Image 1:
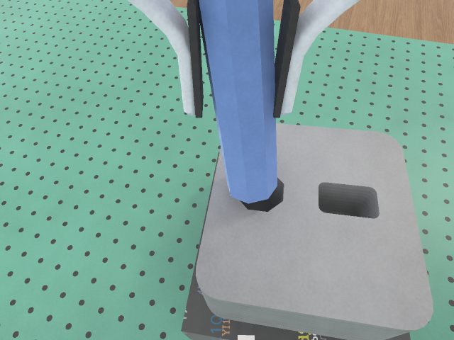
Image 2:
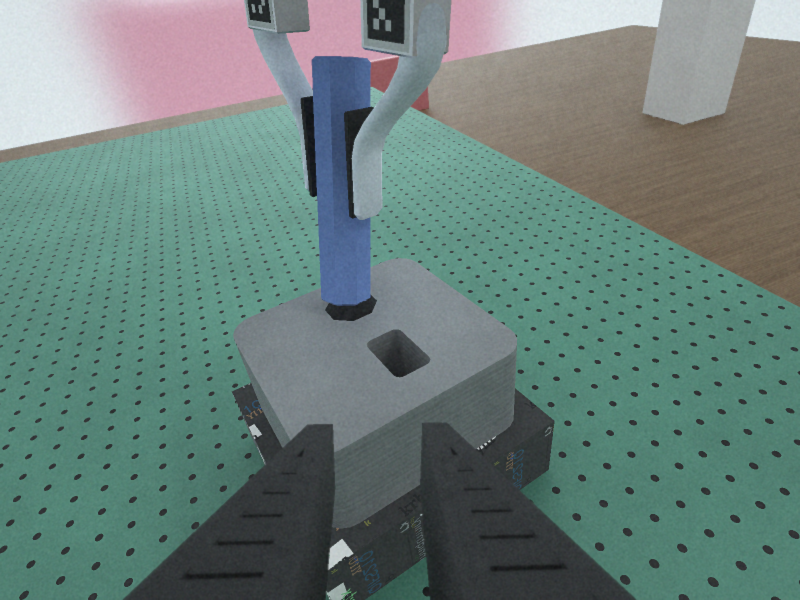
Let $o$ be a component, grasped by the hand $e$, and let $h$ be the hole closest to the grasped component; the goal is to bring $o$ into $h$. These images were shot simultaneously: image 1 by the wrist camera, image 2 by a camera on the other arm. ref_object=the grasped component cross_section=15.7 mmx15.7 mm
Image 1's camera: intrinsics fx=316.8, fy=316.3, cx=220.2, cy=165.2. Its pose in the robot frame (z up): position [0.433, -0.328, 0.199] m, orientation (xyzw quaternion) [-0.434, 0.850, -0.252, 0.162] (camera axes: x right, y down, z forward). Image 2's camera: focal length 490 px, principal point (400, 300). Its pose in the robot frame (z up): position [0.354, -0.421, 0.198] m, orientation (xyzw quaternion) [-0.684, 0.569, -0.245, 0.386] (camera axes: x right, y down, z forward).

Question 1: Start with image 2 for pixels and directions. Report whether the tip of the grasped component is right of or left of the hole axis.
left
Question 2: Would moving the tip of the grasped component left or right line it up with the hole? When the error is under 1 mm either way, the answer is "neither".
right
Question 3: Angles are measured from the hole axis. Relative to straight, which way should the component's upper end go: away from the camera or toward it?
Its upper end should go toward the camera.
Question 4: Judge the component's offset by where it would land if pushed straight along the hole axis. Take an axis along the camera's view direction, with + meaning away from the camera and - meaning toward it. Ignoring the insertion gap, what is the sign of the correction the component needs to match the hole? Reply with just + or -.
-
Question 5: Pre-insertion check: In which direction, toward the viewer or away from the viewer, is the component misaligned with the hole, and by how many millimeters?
Away from the viewer, 2.5 mm
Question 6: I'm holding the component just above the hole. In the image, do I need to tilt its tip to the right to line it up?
Yes
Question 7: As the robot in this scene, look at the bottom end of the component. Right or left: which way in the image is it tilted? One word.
left
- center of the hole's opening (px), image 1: (259, 189)
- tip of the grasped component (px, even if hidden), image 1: (251, 186)
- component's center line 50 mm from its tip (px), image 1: (237, 37)
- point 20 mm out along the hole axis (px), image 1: (263, 154)
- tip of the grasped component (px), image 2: (345, 297)
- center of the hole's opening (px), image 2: (351, 305)
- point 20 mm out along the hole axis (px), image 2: (340, 252)
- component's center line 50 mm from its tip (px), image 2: (342, 137)
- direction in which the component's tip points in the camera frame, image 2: [-0.03, 0.92, 0.39]
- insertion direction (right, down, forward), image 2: [0.10, 0.81, 0.58]
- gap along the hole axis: 2.0 mm
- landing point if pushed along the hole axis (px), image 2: (346, 301)
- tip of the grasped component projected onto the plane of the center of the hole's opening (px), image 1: (251, 189)
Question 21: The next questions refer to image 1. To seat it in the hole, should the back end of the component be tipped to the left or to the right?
right
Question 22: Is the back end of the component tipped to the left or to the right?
left
